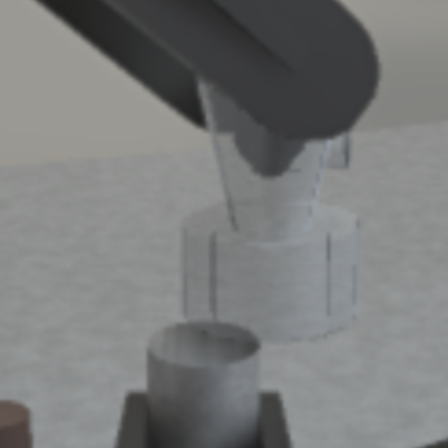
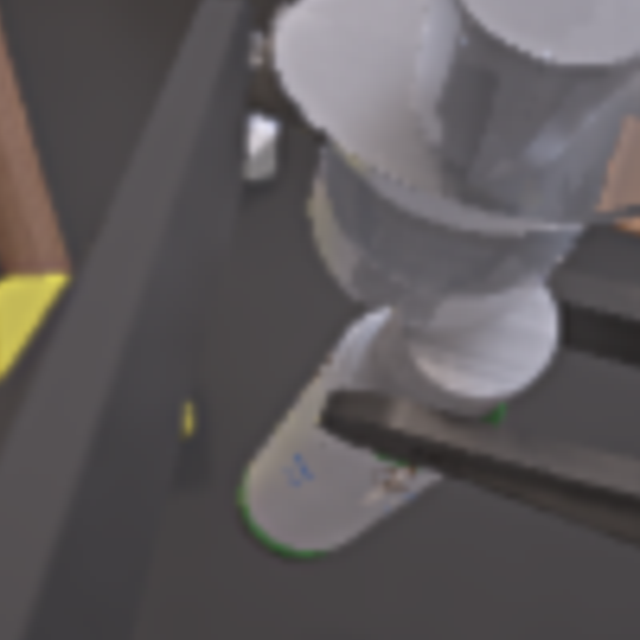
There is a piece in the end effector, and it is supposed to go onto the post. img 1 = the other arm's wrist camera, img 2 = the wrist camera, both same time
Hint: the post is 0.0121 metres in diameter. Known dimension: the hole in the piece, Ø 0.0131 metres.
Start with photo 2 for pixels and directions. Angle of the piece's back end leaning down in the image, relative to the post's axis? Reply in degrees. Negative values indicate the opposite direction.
0
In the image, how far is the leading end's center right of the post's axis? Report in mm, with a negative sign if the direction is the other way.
-3.6
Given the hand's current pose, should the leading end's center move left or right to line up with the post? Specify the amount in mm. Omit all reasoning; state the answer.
3.6 mm right
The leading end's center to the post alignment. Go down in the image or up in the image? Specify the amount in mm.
8.8 mm down
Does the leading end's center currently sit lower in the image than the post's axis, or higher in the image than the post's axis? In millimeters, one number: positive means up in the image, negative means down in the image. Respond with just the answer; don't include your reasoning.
8.8
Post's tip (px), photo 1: [203, 343]
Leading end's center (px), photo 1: [270, 311]
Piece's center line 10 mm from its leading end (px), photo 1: [270, 227]
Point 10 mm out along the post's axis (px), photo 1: [203, 257]
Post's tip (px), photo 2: [480, 323]
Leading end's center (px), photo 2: [437, 212]
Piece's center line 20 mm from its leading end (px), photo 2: [479, 132]
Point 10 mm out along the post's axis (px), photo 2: [509, 293]
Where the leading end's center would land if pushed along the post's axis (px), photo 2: [434, 216]
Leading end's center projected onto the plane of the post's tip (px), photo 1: [270, 321]
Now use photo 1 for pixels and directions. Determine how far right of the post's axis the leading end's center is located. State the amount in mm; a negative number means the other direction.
7.3
